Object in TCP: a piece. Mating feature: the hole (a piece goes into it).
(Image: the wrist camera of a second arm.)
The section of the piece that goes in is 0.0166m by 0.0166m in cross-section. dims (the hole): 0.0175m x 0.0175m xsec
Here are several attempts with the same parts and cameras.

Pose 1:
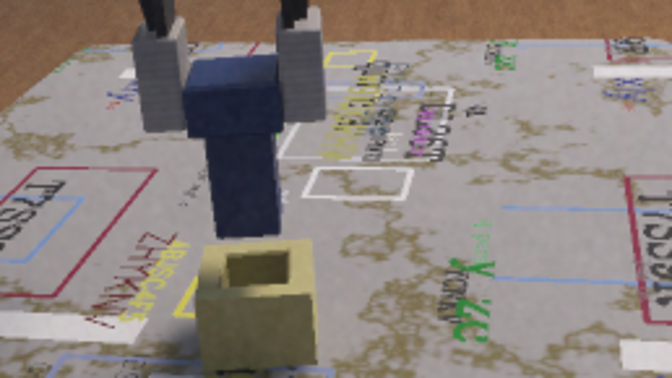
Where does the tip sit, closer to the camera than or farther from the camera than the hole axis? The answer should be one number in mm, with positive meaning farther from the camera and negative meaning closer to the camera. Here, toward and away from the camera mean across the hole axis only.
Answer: 0.0
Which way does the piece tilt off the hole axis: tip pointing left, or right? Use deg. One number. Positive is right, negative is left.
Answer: 0
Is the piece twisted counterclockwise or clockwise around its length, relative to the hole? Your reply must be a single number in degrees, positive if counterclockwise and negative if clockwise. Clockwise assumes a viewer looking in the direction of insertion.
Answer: 0
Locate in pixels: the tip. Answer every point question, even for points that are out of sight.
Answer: [250, 224]
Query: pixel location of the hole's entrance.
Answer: [255, 268]
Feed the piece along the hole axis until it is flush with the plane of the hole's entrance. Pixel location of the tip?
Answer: [255, 268]

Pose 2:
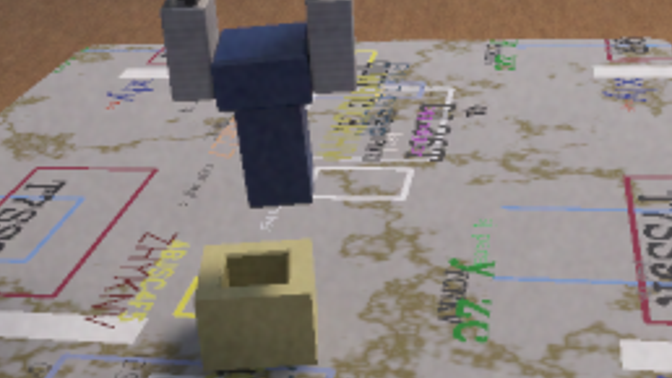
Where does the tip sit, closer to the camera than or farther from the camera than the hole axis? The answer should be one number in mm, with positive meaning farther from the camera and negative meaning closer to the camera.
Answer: 4.0
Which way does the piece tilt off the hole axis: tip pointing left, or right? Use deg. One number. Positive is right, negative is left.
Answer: 2
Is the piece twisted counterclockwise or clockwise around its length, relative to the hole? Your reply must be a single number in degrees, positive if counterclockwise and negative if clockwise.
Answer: -2
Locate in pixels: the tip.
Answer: [282, 192]
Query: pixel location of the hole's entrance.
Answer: [255, 268]
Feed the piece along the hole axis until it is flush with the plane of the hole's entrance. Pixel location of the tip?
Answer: [289, 257]

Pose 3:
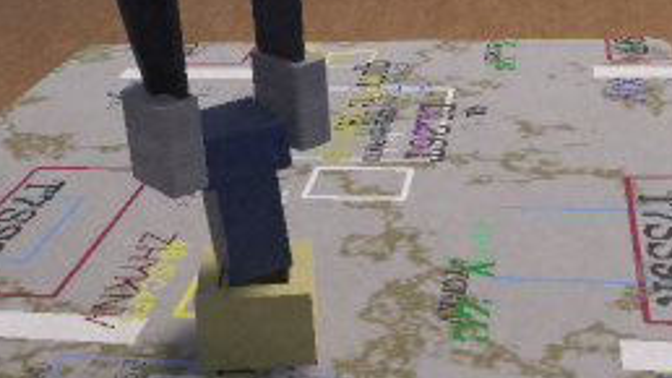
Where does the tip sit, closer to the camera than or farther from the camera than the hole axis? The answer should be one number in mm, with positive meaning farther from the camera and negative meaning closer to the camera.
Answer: 0.1
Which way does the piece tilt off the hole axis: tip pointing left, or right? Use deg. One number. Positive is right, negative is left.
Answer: 4
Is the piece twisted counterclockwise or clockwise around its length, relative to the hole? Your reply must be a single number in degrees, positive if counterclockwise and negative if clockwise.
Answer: 22
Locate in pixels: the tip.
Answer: [254, 265]
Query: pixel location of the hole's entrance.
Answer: [255, 268]
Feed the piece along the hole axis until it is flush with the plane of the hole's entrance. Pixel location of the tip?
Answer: [254, 268]

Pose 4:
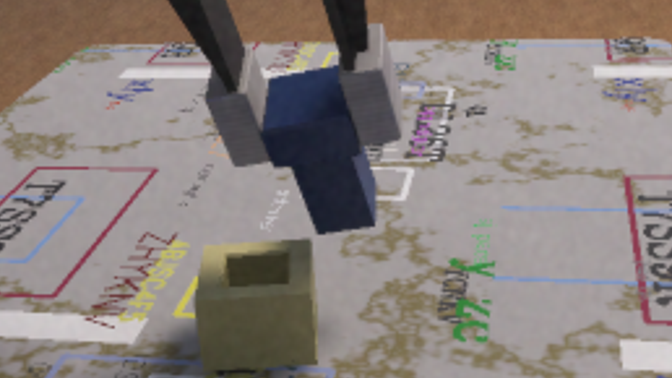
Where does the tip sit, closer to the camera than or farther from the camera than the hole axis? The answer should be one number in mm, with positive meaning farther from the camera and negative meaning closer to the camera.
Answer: 17.7
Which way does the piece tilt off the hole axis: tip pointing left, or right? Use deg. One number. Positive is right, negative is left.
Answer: 12
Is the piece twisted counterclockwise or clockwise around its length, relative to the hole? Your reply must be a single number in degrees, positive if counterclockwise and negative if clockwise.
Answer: -7
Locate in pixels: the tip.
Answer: [348, 211]
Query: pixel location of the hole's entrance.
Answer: [255, 268]
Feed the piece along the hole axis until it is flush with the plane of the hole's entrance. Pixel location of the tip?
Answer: [349, 229]

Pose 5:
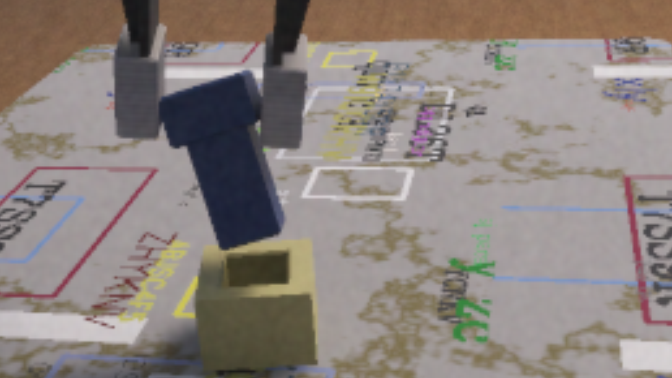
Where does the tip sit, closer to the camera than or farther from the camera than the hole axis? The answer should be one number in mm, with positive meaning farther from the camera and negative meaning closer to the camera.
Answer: 1.6
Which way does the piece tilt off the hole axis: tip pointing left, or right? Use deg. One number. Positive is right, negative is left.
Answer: 11
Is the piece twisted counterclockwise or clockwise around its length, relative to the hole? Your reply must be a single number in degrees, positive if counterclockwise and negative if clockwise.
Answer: 0
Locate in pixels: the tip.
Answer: [254, 237]
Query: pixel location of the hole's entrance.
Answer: [255, 268]
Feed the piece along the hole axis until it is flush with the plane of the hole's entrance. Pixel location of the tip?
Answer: [257, 265]

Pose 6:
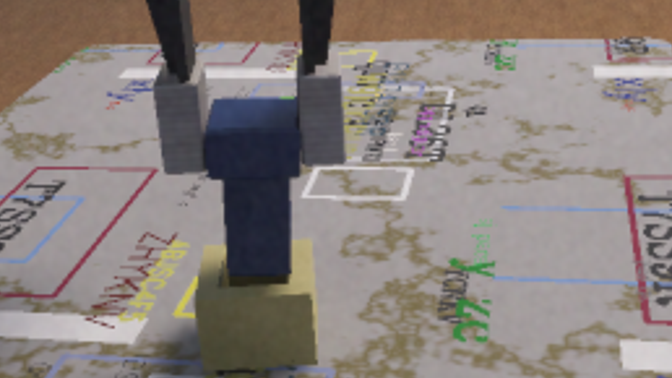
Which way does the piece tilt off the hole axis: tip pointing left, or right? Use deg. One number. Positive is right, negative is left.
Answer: -3
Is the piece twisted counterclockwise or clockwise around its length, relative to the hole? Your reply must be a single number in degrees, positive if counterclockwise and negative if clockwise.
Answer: 0
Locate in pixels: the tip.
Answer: [260, 262]
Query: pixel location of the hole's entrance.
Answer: [255, 268]
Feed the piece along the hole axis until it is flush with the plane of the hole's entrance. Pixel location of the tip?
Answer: [261, 267]

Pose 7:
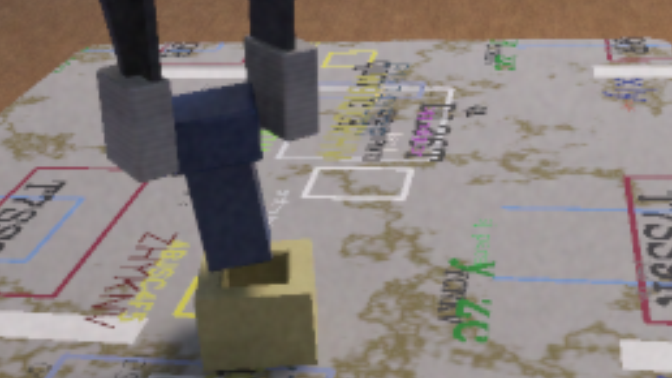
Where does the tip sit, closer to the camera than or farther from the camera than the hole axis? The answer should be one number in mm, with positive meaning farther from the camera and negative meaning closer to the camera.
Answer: -2.0
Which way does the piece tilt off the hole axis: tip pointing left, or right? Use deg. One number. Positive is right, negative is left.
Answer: 6
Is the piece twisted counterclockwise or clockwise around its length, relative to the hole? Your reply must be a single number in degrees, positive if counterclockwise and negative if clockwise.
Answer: 3
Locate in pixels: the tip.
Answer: [241, 253]
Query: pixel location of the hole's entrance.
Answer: [255, 268]
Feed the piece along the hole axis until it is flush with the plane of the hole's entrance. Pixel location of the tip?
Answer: [243, 273]

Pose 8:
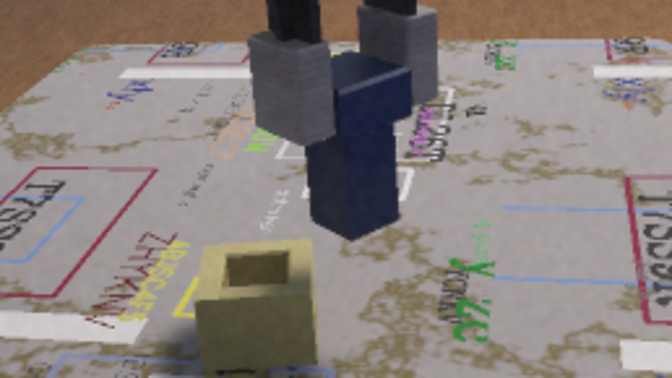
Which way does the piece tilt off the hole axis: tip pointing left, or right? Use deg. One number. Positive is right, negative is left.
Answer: 0
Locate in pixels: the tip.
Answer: [355, 223]
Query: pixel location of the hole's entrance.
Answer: [255, 268]
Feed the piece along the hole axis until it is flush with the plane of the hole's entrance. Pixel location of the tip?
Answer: [357, 260]
